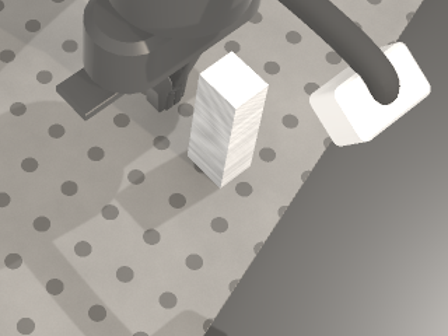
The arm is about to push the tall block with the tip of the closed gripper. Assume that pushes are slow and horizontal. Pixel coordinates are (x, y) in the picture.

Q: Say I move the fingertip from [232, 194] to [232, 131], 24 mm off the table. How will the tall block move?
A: It slides, and turns counterclockwise by about 40° (seen from above).
